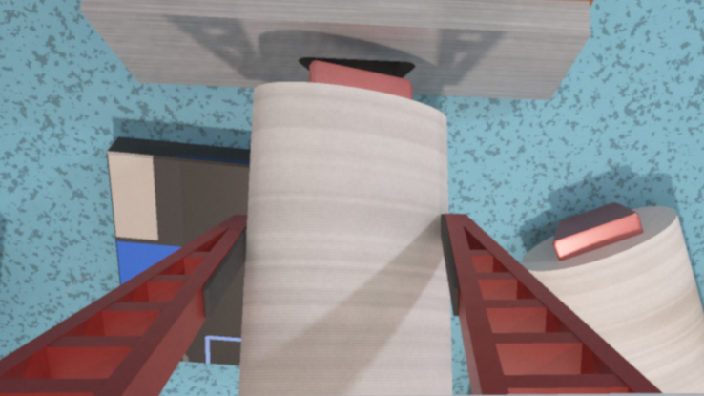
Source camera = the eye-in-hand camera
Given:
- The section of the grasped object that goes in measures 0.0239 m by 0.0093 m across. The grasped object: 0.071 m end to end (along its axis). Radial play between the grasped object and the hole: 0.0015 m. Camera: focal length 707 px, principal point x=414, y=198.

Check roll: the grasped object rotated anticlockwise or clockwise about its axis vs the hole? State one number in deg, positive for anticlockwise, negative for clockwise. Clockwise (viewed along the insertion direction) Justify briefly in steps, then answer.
Across its tip, its midline runs from x=307, y=68 to x=401, y=87
Matched to the hole, that would run from x=304, y=77 to x=406, y=78
So it's rolled about 25° clockwise
Answer: -25
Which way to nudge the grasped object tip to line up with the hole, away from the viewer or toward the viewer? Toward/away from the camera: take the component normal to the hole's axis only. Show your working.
Tip at x=355, y=78, hole at x=357, y=70
Gap along the axis ≈ 6.2 mm
Pushed straight in, it lands at x=357, y=52
Its miss has a component of 18.4 px toward the viewer
Scale that way ≈ 1.89 px/mm
Offset = 18.4 / 1.89 = 9.7 mm
Answer: away
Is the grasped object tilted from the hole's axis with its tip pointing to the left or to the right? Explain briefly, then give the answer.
Tip at x=355, y=78
50 mm back along its center line: x=353, y=308
If it were straight, that would be at x=344, y=308
The difference has a component of 8.6 px to the right
At about 4.99 px/mm, that's 8.6 / 4.99 = 1.7 mm
Its tail end leans asin(1.7 / 50) = 2° that way, so its tip points to the left
Answer: left
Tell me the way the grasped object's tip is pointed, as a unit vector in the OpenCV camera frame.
[-0.01, -0.97, 0.24]
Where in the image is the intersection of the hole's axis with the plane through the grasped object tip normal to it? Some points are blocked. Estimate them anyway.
x=356, y=95
